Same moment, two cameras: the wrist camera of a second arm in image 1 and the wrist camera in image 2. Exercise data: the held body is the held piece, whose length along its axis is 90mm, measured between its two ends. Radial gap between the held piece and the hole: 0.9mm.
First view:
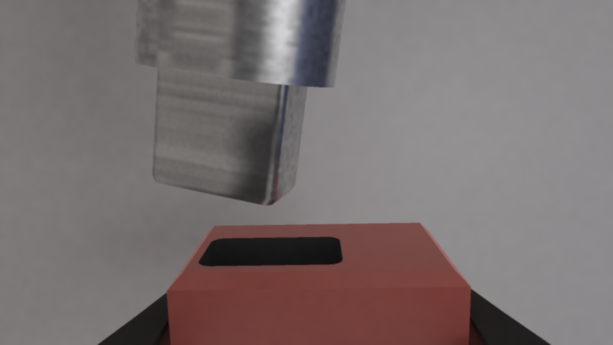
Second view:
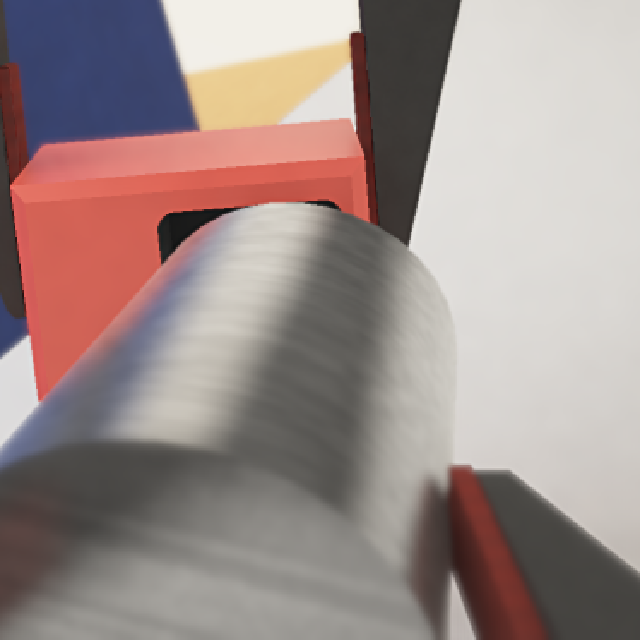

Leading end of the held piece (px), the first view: [225, 185]
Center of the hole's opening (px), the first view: [273, 250]
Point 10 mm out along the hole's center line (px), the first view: [271, 196]
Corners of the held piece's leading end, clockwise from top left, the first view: [151, 181], [188, 168], [293, 189], [269, 206]
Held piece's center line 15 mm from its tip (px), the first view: [232, 101]
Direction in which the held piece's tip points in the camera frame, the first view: [-0.12, 0.97, 0.23]
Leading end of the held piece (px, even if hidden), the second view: [318, 287]
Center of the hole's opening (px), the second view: [253, 261]
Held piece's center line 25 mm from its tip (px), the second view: [294, 348]
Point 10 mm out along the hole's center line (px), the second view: [252, 283]
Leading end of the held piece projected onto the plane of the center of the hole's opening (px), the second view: [314, 261]
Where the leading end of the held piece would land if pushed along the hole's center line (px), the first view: [228, 249]
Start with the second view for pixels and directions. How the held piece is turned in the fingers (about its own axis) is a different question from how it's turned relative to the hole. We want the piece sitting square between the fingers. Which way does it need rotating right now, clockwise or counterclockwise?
It needs rotating counterclockwise, by 11°.
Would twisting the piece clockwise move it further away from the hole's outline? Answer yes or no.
Yes
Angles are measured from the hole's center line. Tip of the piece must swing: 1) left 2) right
1
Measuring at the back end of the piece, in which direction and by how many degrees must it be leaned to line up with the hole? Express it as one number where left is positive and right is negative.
-8°
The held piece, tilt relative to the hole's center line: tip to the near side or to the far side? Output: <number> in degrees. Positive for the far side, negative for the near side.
3
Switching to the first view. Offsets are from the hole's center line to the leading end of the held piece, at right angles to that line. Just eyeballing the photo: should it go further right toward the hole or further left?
It should go further right.
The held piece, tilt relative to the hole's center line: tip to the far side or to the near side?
Far side
